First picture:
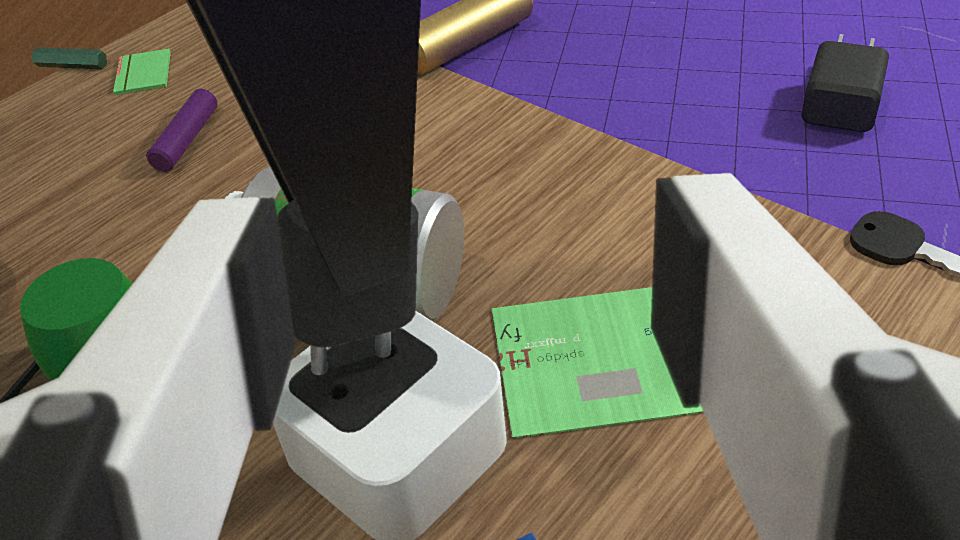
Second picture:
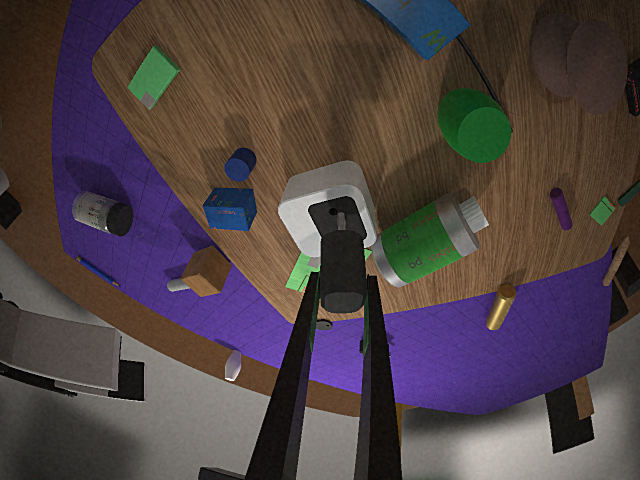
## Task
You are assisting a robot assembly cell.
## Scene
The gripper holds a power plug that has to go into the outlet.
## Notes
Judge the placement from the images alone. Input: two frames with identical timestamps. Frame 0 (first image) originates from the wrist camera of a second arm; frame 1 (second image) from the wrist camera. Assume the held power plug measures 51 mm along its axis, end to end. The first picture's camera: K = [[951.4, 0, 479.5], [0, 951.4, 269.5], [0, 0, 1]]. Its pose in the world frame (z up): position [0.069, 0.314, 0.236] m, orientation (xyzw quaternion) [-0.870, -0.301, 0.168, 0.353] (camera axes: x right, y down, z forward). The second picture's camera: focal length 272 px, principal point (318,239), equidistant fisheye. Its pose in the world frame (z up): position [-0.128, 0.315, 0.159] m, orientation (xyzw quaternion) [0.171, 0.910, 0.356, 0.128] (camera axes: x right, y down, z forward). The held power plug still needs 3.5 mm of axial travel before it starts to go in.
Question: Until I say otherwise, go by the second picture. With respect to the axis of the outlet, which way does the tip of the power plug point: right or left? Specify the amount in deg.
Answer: 5 deg left
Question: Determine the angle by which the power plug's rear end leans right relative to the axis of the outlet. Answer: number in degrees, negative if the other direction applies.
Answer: 5
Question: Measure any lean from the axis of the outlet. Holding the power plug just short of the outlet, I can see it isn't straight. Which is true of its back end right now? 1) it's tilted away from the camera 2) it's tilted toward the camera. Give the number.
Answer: 1
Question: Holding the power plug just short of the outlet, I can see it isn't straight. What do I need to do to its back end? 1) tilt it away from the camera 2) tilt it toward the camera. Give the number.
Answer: 2
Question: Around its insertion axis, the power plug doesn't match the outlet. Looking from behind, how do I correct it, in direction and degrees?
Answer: Counter-clockwise by 20°
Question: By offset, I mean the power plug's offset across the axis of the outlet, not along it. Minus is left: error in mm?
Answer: 2 mm
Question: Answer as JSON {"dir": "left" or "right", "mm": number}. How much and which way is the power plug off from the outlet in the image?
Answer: {"dir": "right", "mm": 2}
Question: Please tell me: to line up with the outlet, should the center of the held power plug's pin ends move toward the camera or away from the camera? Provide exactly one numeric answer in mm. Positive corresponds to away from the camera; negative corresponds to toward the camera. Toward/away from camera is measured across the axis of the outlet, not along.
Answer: 2
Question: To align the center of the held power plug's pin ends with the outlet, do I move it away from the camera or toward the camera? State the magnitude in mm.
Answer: 2 mm away
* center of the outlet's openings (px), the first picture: (363,370)
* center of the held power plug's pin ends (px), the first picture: (351,362)
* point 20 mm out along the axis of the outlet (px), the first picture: (351,323)
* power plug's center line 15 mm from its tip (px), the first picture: (350,320)
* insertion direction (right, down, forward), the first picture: [0.08, 0.72, 0.69]
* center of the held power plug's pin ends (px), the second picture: (340,224)
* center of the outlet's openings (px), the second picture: (338,223)
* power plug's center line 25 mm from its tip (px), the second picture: (342,260)
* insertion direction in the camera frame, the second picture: [0.11, -0.69, 0.71]
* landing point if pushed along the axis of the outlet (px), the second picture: (341,220)
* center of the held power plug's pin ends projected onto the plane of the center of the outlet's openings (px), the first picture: (353,370)
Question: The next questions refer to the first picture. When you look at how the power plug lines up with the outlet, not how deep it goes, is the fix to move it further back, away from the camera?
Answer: No
